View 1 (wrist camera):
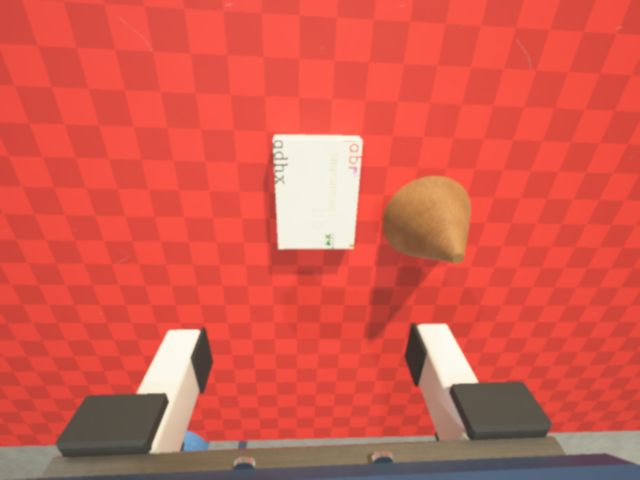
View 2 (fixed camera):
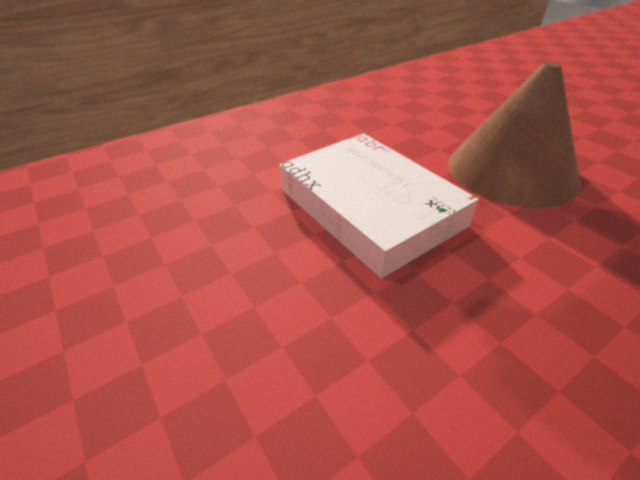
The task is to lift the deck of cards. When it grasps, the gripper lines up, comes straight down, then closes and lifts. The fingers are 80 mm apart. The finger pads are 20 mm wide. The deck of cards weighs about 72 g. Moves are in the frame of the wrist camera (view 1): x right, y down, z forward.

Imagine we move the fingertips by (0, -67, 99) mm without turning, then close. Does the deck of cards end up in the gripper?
No

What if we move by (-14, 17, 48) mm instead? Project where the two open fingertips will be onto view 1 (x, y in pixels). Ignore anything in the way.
(216, 346) and (359, 342)

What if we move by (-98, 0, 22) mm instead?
(18, 328) and (191, 324)
